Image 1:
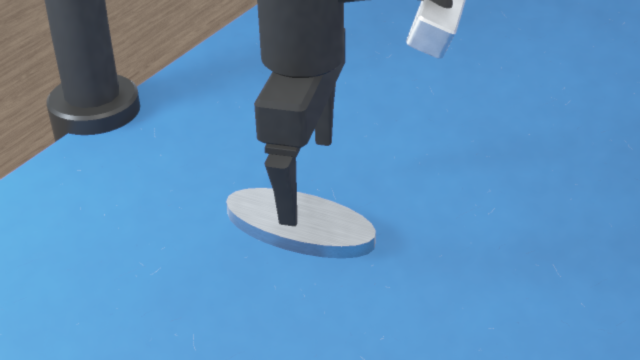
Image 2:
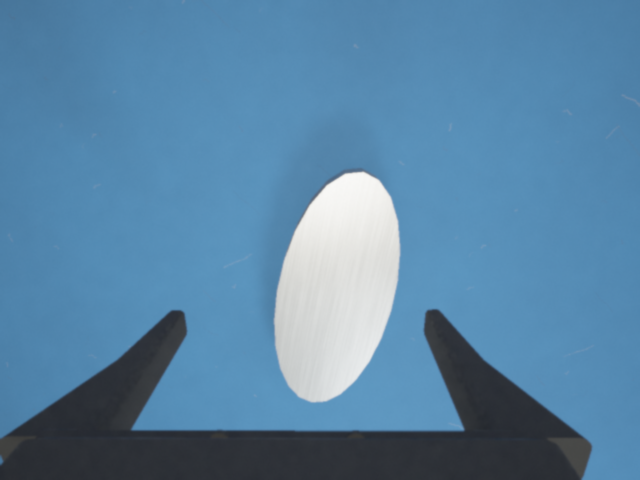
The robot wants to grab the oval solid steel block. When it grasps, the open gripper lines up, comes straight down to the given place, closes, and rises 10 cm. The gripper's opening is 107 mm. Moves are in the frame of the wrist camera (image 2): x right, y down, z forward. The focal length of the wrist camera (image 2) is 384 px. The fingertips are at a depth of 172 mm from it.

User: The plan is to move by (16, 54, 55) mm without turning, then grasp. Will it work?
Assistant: No

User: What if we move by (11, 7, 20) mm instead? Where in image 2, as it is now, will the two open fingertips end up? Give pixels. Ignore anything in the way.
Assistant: (221, 326) and (435, 326)

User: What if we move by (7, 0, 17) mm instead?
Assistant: (211, 314) and (428, 313)

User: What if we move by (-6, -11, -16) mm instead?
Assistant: (157, 302) and (420, 301)

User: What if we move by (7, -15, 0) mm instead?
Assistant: (201, 290) and (440, 289)
